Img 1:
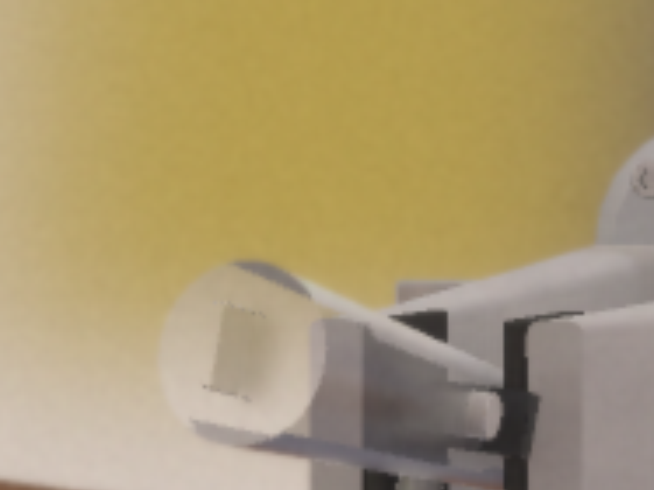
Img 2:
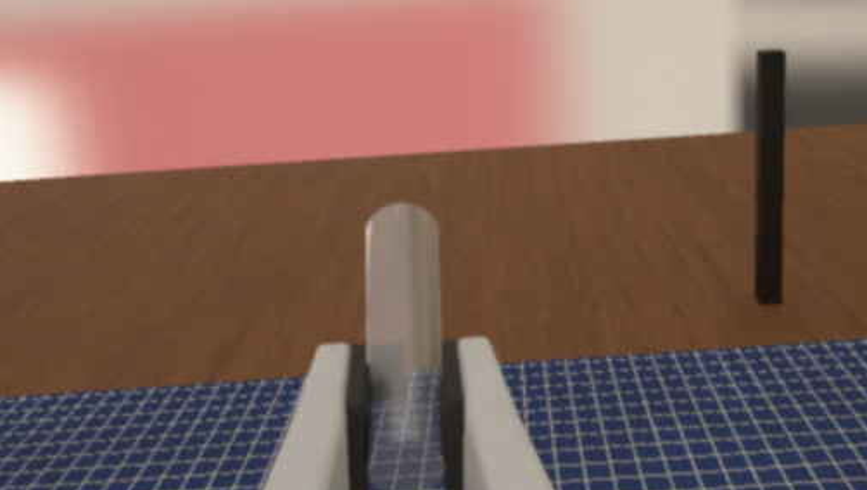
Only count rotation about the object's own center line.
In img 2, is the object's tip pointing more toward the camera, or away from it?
Away
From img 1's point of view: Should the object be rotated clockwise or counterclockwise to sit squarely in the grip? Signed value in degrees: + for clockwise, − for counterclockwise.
-6
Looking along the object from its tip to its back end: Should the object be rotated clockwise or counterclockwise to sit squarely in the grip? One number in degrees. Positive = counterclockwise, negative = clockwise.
6
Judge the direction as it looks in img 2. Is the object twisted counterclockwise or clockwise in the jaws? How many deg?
Counterclockwise, 6 degrees
